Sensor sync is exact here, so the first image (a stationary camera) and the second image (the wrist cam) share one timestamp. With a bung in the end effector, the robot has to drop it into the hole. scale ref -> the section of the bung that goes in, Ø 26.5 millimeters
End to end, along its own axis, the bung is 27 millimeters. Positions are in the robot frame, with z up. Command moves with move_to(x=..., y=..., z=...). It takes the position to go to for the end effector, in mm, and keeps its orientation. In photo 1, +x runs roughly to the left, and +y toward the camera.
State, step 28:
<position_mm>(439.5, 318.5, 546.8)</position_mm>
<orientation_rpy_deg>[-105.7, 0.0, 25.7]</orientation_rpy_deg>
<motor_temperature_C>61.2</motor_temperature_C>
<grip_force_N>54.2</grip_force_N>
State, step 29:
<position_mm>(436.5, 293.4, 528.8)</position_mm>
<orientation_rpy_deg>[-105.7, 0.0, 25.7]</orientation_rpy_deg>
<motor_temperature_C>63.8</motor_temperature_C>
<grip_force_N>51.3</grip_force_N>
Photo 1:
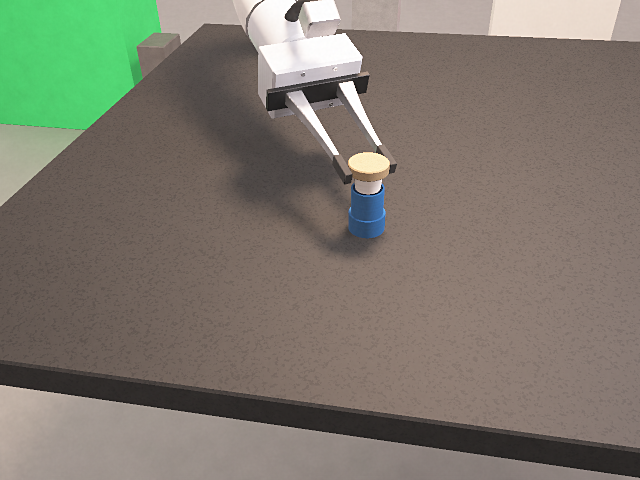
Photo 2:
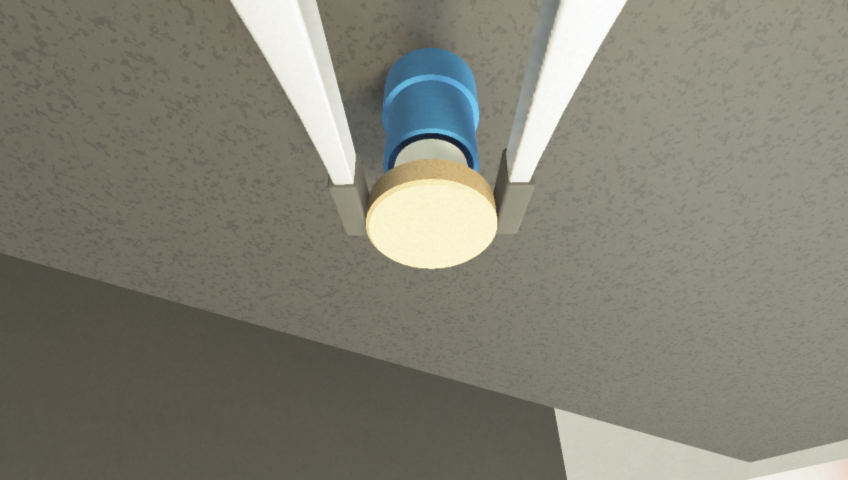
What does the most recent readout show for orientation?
[-105.7, 0.0, 25.7]

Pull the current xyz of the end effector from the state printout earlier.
(436.5, 293.4, 528.8)

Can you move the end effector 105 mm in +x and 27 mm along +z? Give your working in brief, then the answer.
Now at (436.5, 293.4, 528.8)
Move by (105.0, 0.0, 27.0)
x: 436.5 + 105.0 = 541.5
y: 293.4 + 0.0 = 293.4
z: 528.8 + 27.0 = 555.8
Answer: move_to(x=541.5, y=293.4, z=555.8)

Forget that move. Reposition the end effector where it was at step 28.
move_to(x=439.5, y=318.5, z=546.8)
